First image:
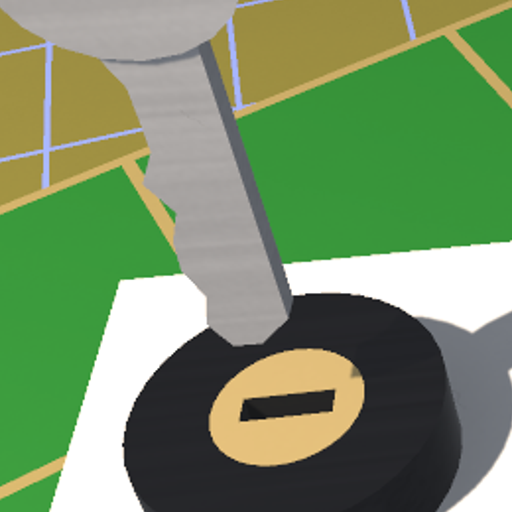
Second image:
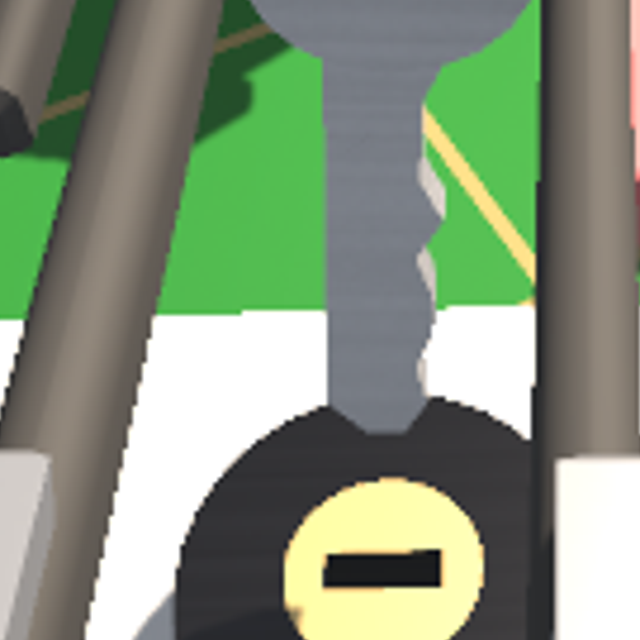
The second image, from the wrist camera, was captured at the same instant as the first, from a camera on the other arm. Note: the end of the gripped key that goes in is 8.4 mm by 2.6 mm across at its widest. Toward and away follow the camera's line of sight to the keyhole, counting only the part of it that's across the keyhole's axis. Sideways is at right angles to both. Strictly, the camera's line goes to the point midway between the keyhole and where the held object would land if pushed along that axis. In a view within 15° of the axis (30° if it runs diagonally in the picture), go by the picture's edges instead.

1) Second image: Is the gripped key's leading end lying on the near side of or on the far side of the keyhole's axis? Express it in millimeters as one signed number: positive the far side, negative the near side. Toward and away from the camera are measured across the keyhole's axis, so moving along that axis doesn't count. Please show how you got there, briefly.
The second image: leading end at (387, 416), keyhole at (383, 570)
The first image: leading end at (250, 334), keyhole at (287, 405)
Let g be the gap along the axis, d the offset away from the second image's camera, and s the offset to the right in the second image
s ≈ 0.2 mm
In the second image it looks 9.4 mm out along the axis: 0.59 g + 0.81 d = 9.4
In the first image it looks 7.3 mm out along the axis: 0.69 g - 0.68 d + 0.24 s = 7.3
Solving: g = 12.8 mm, d = 2.3 mm
=> 2.3
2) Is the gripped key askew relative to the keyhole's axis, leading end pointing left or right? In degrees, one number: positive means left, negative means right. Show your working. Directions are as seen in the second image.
Leading end at (387, 416)
30 mm back along its center line: (390, 92)
If it were straight, that would be at (390, 92)
The difference has a component of 0.0 px left
At about 15.31 px/mm, that's 0.0 / 15.31 = 0.0 mm
Its back end leans asin(0.0 / 30) = 0° that way
=> 0
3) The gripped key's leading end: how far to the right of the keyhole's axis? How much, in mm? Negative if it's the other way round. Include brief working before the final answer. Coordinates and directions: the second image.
Leading end at (387, 416), keyhole at (383, 570)
Gap along the axis ≈ 12.8 mm
Pushed straight in, it lands at (386, 540)
Its miss has a component of 2.5 px right
Scale that way ≈ 13.75 px/mm
Offset = 2.5 / 13.75 = 0.2 mm
=> 0.2
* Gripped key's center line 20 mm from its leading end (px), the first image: (193, 171)
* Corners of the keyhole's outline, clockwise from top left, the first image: (243, 399), (336, 389), (332, 412), (238, 422)
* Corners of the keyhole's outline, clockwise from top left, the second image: (324, 553), (444, 549), (443, 586), (321, 591)
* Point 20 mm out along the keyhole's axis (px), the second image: (385, 372)
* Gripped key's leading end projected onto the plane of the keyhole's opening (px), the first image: (283, 424)
